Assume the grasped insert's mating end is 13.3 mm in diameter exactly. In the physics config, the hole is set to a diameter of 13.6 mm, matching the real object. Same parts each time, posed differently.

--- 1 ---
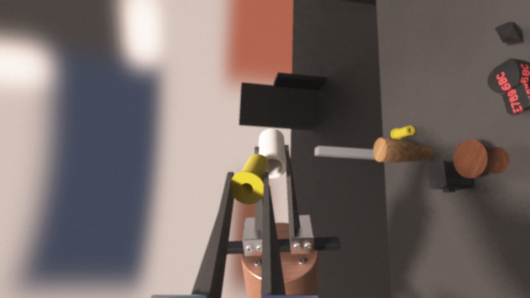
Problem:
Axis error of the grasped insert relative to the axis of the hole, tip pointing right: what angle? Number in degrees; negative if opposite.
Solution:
+9
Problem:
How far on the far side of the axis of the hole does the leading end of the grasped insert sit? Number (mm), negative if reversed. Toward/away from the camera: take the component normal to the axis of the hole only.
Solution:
-6
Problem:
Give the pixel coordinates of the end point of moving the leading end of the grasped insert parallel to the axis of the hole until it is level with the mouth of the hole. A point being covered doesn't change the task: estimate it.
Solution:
(258, 159)
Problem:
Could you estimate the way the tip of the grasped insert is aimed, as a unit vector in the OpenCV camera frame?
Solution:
[0.16, -0.34, 0.93]
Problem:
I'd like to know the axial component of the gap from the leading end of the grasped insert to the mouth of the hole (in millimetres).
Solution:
5

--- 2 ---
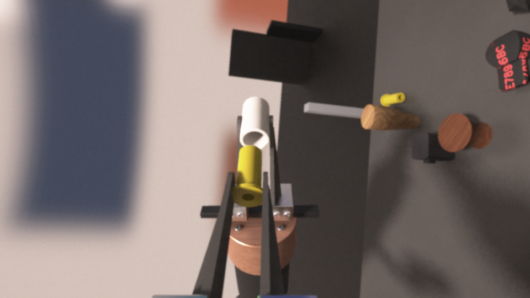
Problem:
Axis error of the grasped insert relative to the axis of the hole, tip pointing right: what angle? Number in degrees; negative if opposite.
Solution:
0
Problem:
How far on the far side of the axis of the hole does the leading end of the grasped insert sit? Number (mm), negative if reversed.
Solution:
+2
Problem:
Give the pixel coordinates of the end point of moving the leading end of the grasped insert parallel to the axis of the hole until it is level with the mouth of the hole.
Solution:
(251, 142)
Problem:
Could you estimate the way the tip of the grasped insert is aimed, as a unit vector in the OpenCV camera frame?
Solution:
[0.01, -0.71, 0.71]
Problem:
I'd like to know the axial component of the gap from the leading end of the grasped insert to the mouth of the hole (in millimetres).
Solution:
9

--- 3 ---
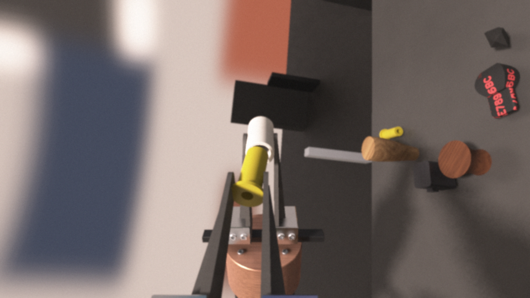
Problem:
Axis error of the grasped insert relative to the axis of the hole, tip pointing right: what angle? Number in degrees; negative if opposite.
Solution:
+7
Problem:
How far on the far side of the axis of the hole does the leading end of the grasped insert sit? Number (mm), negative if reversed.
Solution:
-5
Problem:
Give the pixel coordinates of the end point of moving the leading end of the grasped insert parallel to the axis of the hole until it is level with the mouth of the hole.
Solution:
(257, 147)
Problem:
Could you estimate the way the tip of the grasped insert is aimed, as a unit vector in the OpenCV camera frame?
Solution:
[0.14, -0.64, 0.75]
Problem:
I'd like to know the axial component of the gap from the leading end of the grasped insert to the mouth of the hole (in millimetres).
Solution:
8

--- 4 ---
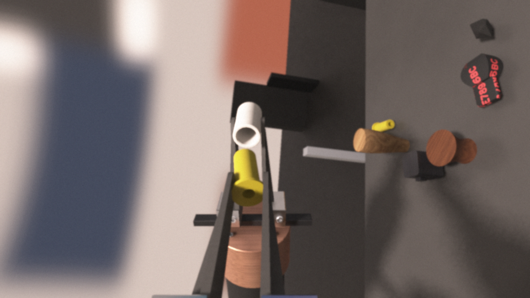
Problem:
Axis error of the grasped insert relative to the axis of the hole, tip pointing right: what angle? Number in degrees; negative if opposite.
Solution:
-7
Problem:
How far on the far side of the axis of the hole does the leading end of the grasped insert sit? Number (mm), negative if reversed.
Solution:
+3
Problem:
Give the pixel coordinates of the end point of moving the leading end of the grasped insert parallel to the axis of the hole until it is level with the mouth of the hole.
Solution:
(247, 140)
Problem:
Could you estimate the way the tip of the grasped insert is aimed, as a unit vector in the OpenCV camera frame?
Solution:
[-0.12, -0.55, 0.83]
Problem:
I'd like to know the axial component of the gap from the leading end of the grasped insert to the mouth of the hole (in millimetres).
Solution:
20

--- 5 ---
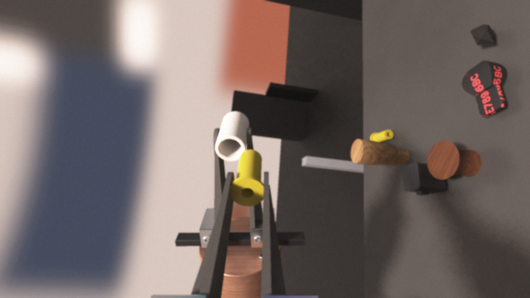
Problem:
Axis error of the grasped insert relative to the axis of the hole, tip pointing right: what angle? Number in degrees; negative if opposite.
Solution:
0
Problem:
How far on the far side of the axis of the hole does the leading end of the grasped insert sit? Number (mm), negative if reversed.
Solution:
+4
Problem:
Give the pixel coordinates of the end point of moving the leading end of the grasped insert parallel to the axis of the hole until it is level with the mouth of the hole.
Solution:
(250, 157)
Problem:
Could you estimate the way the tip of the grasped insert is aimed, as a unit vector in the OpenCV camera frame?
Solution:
[0.01, -0.51, 0.86]
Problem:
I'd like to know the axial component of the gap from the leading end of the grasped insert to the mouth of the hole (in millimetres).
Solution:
1

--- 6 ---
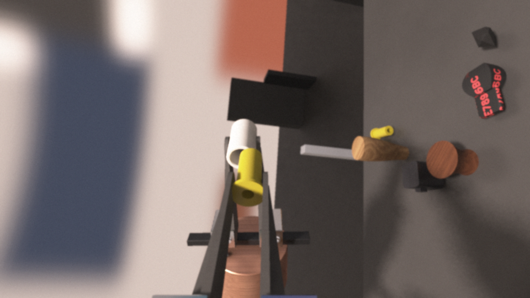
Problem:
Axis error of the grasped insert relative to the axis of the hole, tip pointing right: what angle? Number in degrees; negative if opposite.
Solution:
+1
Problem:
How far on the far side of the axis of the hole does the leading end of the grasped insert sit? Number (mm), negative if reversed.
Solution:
-5
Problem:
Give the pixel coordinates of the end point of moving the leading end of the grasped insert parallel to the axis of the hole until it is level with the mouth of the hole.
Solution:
(251, 152)
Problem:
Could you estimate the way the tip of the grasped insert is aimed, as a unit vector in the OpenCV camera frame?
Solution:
[0.01, -0.57, 0.82]
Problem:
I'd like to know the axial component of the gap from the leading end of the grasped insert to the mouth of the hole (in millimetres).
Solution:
5
